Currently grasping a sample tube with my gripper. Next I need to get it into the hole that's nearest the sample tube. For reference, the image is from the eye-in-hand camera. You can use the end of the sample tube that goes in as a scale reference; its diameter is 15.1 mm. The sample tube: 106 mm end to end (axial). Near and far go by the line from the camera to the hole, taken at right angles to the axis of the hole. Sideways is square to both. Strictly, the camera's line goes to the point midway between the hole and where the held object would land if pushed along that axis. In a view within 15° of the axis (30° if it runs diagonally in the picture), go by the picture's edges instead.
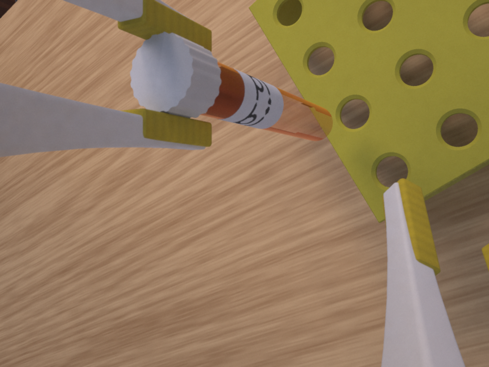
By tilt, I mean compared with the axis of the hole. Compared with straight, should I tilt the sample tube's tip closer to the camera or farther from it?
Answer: Closer to the camera.
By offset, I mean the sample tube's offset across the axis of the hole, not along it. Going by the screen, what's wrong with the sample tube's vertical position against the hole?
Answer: It's low
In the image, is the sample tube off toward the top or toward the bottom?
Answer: Bottom
